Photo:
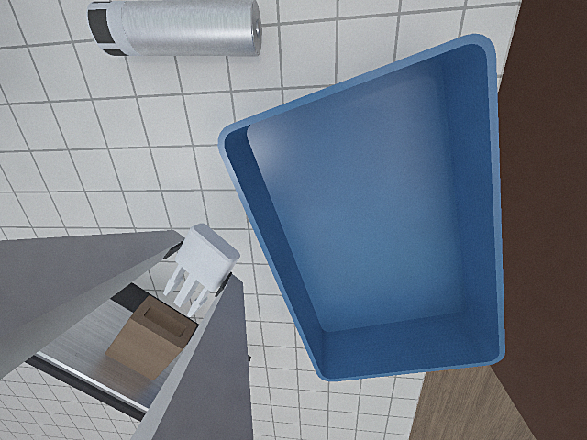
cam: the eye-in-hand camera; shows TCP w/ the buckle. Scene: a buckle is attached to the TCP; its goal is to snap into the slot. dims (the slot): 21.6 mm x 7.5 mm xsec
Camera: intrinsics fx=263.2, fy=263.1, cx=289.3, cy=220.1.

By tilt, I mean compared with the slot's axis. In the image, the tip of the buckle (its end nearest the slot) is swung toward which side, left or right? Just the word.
right
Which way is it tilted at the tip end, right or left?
right
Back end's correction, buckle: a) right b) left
a
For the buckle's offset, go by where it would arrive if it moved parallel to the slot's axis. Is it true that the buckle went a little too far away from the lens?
Yes
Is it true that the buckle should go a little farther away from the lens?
No
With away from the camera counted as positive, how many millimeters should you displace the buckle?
-7.5 mm
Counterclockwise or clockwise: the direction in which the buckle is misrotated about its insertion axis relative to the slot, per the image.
clockwise
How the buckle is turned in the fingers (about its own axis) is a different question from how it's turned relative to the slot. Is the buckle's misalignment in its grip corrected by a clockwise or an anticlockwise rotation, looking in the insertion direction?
Anticlockwise
